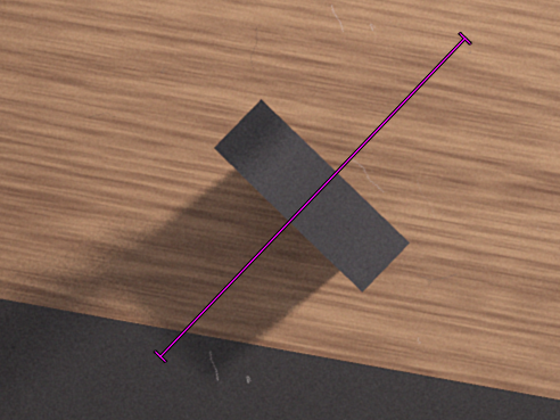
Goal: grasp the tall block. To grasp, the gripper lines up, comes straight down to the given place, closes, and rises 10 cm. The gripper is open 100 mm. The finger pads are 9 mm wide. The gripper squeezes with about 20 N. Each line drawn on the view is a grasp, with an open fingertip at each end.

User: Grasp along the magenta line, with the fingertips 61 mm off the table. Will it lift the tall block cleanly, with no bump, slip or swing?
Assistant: Yes
